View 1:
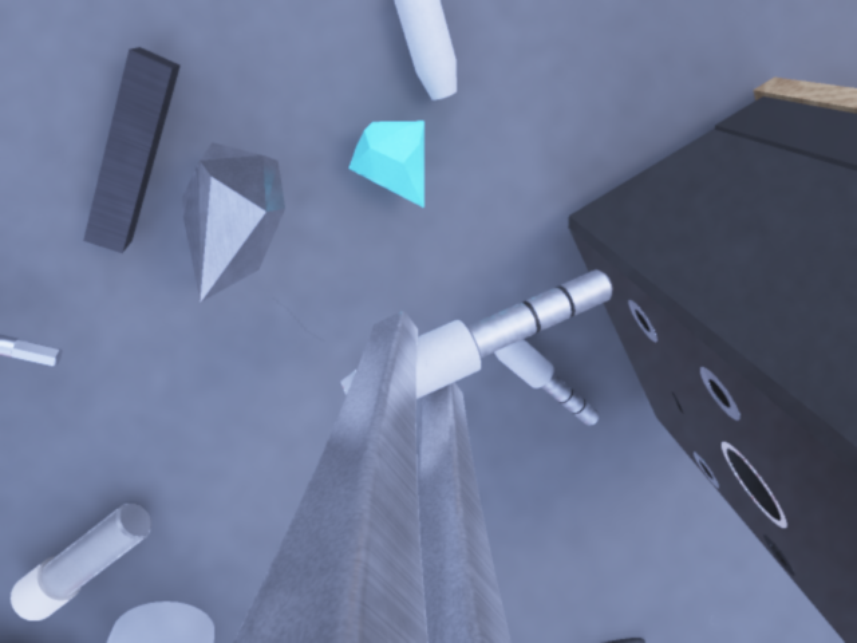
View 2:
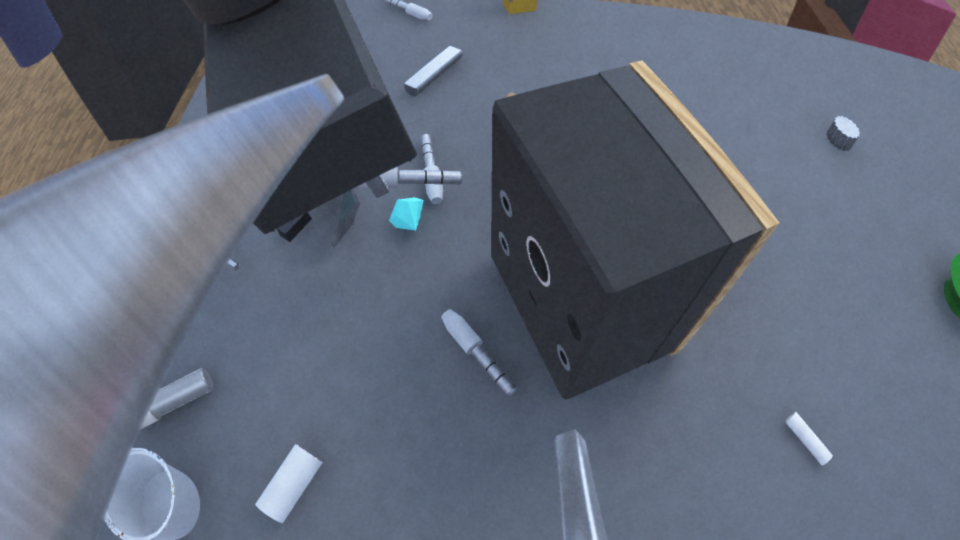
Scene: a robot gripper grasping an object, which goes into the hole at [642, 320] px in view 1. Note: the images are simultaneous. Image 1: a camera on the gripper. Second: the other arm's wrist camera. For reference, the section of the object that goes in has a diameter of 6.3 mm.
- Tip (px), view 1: (605, 283)
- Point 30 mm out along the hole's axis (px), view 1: (536, 381)
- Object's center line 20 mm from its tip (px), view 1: (515, 323)
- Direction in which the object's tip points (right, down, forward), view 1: [0.90, -0.39, 0.20]
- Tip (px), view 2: (461, 178)
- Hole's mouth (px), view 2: (504, 243)
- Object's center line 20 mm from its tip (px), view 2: (418, 177)
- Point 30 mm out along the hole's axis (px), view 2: (444, 265)
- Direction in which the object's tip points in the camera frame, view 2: [0.97, -0.01, 0.23]
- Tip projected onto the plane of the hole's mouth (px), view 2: (479, 172)
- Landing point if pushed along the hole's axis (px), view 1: (647, 259)
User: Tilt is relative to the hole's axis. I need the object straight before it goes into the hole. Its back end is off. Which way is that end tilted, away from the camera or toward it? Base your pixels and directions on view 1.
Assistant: Toward the camera.
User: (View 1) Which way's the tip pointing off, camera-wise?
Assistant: Away from the camera.
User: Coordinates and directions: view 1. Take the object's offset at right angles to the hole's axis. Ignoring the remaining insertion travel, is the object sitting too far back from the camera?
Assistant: No.
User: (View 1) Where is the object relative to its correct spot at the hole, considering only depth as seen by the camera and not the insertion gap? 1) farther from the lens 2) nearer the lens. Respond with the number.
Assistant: 2
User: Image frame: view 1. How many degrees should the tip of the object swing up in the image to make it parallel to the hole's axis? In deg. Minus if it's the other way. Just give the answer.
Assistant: 5
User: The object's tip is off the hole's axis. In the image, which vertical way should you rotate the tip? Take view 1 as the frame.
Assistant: Up
